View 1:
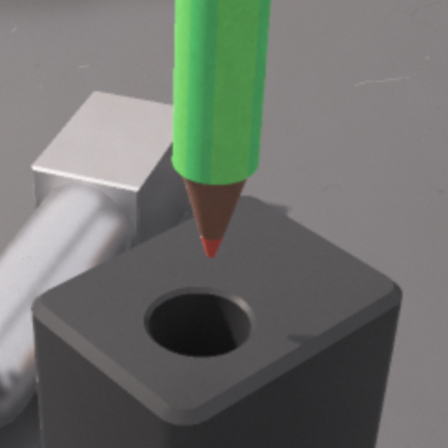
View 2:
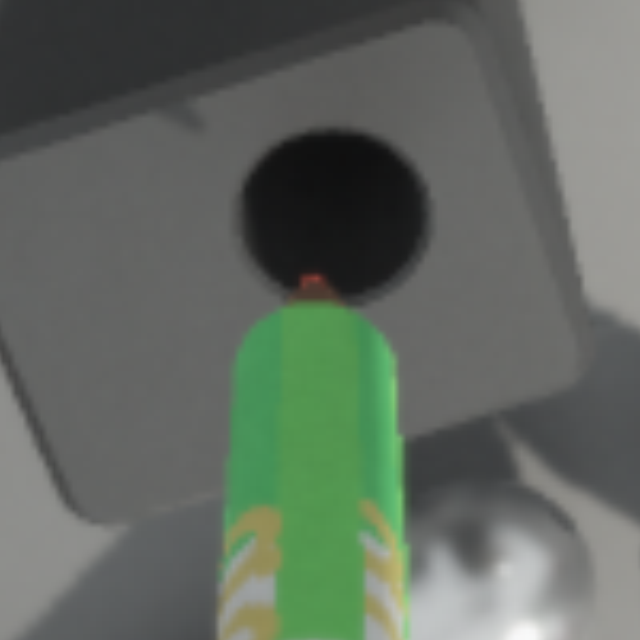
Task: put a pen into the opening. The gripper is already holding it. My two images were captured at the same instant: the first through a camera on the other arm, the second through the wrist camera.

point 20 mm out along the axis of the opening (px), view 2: (333, 367)
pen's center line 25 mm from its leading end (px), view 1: (221, 43)
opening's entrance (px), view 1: (199, 320)

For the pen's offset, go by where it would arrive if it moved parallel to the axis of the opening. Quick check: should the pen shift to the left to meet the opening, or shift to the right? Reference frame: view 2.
It should shift to the right.

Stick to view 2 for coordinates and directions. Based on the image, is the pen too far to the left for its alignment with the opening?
Yes
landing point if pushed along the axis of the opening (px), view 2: (314, 219)
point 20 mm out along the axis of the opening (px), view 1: (205, 170)
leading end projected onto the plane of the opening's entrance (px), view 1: (208, 318)
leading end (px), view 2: (314, 280)
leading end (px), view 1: (211, 255)
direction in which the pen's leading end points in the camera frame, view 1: [0.02, 0.74, 0.67]
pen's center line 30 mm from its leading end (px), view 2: (314, 548)

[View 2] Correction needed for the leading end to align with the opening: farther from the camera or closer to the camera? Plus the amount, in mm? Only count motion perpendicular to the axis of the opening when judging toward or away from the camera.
0 mm
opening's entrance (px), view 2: (331, 218)

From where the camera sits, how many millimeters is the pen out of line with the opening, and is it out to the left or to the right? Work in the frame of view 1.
1 mm, to the right

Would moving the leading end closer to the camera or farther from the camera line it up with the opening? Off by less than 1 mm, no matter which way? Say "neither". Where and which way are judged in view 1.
neither
